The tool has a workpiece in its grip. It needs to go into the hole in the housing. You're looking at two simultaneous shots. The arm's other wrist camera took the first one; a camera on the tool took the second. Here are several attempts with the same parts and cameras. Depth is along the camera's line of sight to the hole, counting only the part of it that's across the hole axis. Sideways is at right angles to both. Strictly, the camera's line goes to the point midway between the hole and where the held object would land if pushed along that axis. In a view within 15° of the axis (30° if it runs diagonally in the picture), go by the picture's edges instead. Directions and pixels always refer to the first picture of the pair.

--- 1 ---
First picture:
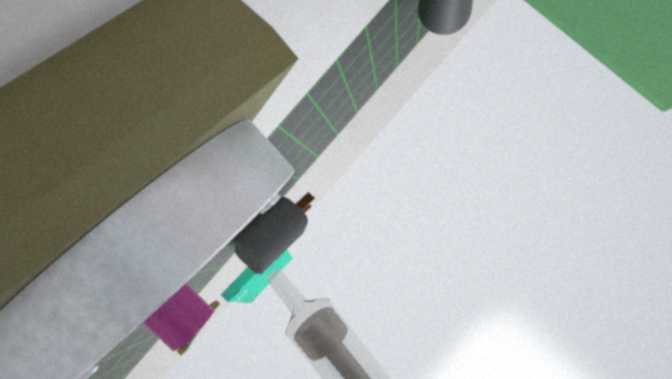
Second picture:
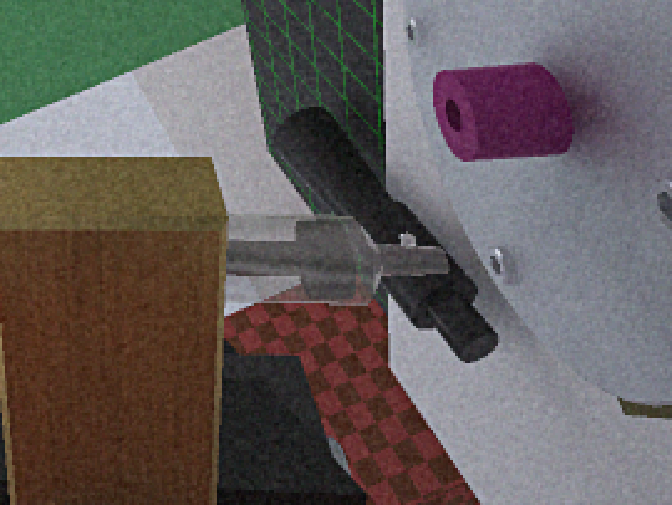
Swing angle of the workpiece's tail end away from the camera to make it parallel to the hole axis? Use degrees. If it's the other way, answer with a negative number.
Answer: -3

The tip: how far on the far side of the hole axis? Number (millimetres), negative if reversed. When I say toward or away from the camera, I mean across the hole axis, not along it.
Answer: -16

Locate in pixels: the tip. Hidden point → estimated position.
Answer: (273, 274)

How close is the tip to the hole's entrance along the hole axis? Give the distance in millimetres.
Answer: 1 mm

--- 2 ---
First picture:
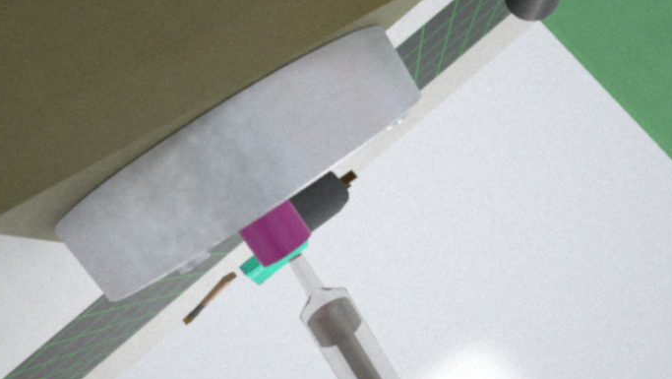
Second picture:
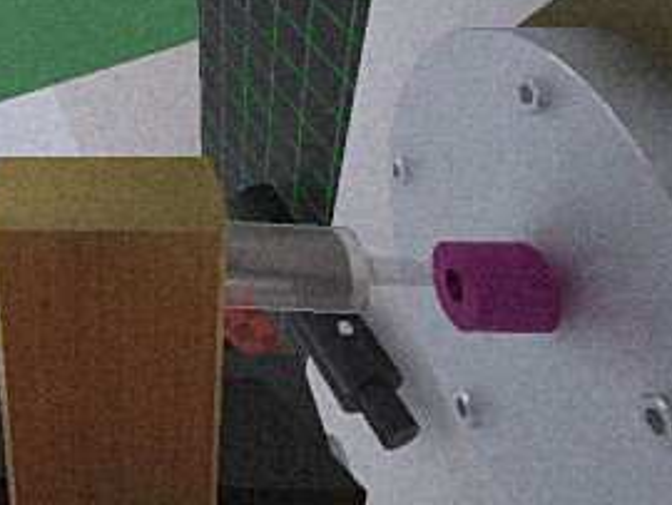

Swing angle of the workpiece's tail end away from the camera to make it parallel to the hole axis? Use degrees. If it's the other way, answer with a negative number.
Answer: -1

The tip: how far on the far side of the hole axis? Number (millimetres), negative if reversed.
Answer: 2

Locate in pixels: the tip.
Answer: (295, 257)

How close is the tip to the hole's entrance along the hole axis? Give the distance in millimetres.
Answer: 3 mm

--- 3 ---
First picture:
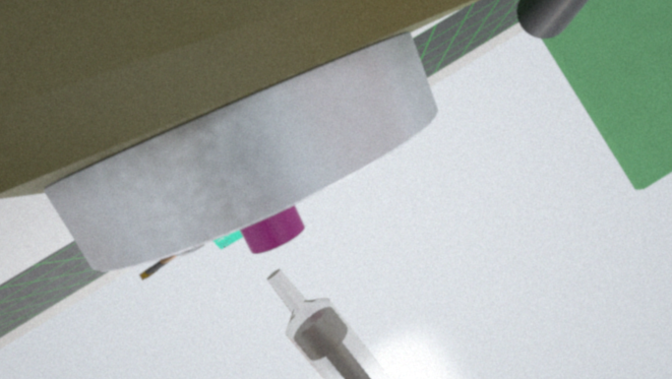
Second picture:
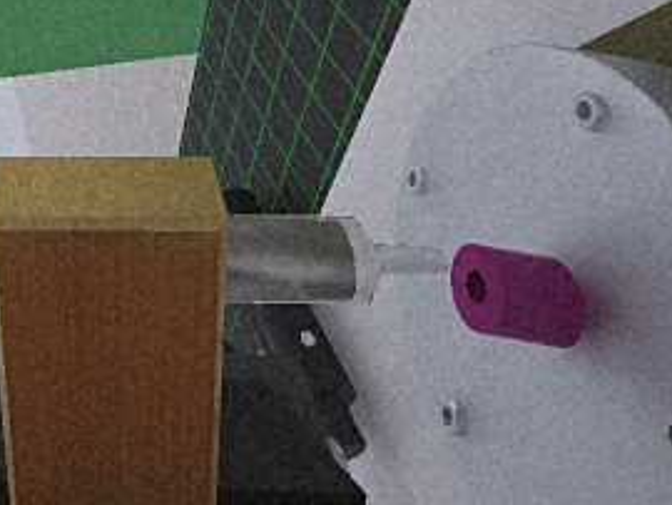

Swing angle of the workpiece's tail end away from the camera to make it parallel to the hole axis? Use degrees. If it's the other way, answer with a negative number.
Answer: 5

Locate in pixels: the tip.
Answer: (273, 274)

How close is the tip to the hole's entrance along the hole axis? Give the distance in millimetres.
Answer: 8 mm

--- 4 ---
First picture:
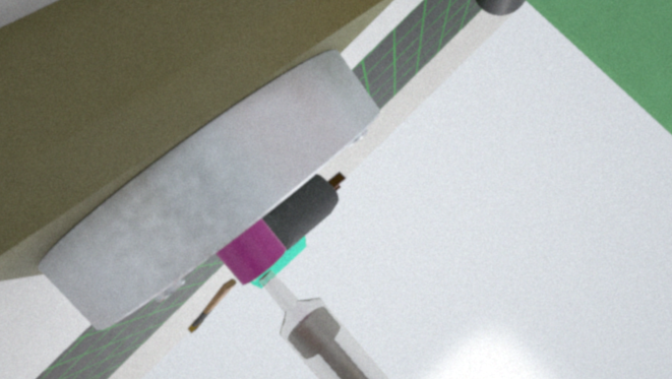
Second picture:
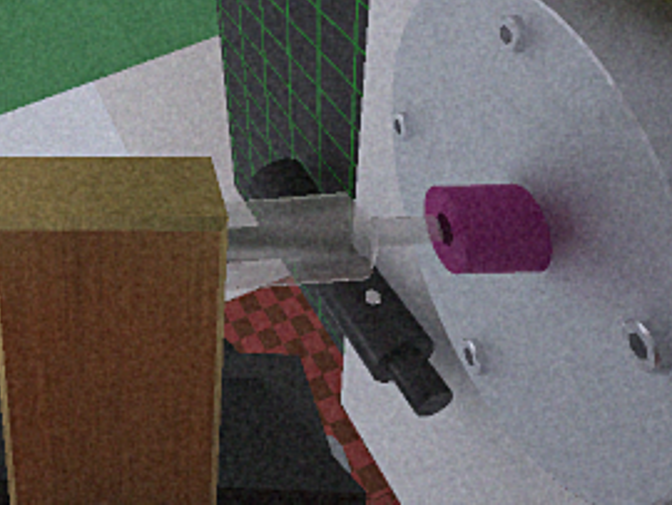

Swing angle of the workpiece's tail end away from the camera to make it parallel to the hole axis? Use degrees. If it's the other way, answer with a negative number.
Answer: 3

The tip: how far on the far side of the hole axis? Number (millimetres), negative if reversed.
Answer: 0

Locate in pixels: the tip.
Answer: (265, 275)

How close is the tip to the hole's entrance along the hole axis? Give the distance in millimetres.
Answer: 2 mm
